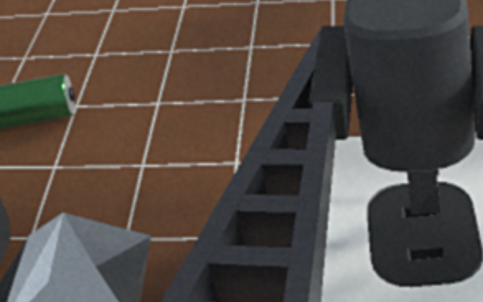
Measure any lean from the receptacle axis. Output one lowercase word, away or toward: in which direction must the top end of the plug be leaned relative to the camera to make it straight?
toward
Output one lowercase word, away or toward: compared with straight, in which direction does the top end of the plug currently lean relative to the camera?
away
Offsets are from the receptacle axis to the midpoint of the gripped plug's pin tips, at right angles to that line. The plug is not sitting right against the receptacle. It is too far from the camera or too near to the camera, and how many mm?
Too far from the camera, by 4 mm.
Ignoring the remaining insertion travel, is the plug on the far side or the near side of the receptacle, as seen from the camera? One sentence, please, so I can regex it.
It is on the far side.
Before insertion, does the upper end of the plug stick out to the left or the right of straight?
left
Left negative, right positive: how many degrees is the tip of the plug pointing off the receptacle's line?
5°
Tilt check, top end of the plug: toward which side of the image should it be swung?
Right
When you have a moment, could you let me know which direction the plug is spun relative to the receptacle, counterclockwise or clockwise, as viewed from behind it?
Clockwise
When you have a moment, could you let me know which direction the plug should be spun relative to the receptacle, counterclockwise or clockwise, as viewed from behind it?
Counterclockwise
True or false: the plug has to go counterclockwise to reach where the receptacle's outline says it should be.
True.
